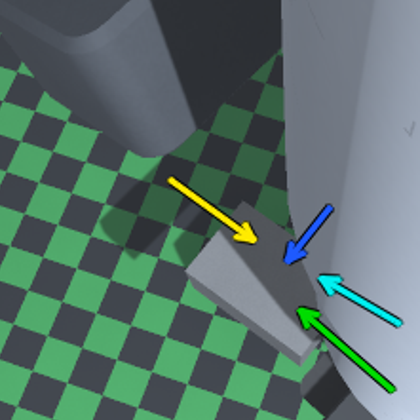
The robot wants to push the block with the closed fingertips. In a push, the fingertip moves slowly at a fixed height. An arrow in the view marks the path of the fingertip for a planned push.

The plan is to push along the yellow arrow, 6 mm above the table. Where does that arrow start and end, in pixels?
From (171, 180) to (253, 239)

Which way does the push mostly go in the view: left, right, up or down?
right

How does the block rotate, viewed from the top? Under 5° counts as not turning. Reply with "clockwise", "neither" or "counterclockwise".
clockwise
